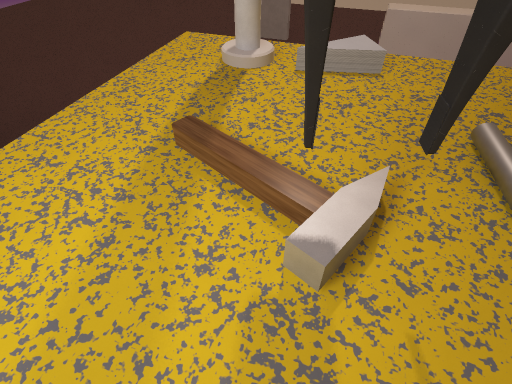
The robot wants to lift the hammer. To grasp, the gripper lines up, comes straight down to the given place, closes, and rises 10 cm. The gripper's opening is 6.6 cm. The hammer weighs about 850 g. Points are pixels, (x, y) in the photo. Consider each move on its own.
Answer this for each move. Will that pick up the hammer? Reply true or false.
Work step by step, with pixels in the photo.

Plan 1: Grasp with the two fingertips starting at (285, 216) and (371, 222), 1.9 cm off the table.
Way in: a finger hits the hammer at (375, 210).
Answer: false

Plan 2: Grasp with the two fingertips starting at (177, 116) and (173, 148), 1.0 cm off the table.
Way in: clear.
The fingers overlap it by 1.4 cm from their tips.
They only catch its edge, so the first finger pushes it aside.
Answer: false
